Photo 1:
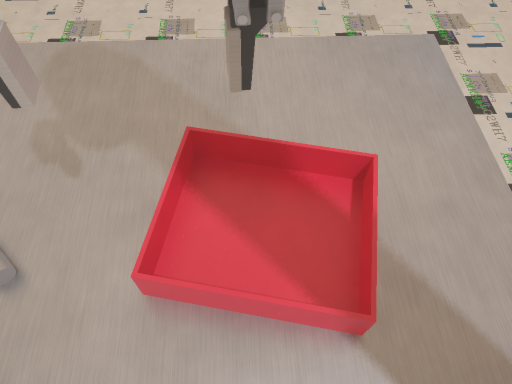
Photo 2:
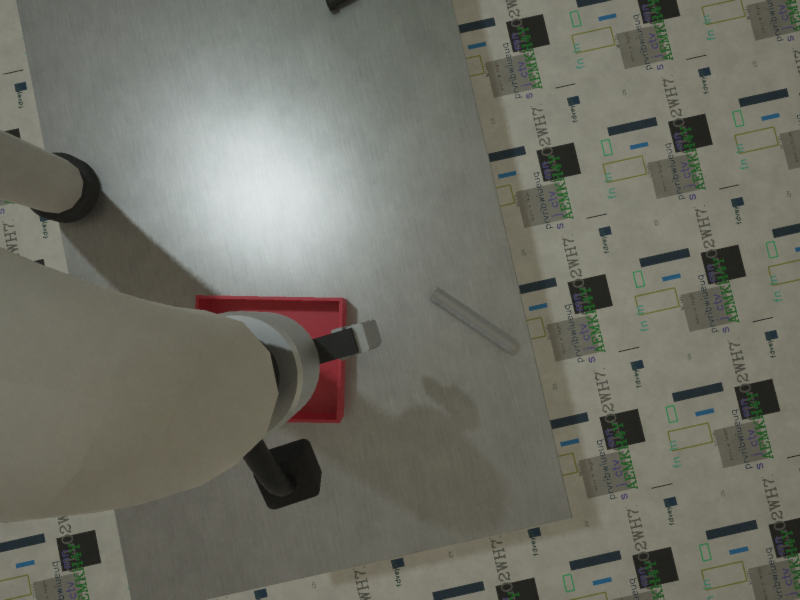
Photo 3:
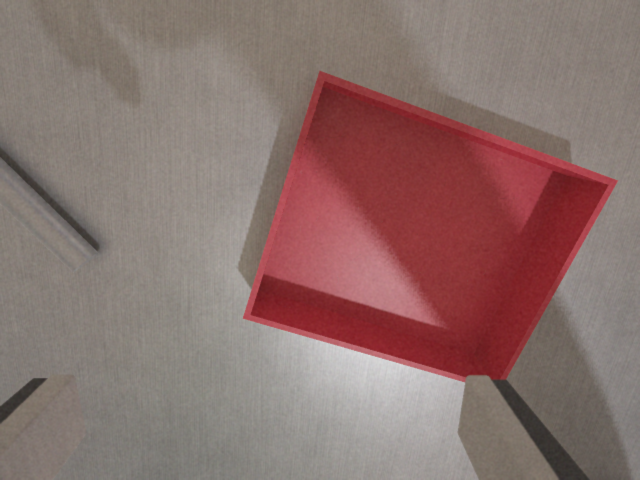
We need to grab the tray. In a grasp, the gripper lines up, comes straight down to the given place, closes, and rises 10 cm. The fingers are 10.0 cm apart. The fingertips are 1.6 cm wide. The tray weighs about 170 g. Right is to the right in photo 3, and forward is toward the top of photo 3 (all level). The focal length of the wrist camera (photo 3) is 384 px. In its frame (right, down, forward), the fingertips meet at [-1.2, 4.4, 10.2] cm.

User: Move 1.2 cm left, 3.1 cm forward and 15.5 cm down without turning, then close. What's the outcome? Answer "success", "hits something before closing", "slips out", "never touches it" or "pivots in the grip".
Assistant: success

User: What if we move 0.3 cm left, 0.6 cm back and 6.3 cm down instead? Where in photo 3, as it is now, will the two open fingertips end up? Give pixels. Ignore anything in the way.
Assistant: [162, 311] and [397, 313]

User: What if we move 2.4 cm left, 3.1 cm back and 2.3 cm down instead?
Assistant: [66, 433] and [358, 433]

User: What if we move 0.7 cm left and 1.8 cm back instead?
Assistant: [69, 459] and [429, 459]

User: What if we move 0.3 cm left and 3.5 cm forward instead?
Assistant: [43, 281] and [466, 284]

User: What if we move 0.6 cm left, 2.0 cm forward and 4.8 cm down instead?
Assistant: [131, 266] and [403, 268]
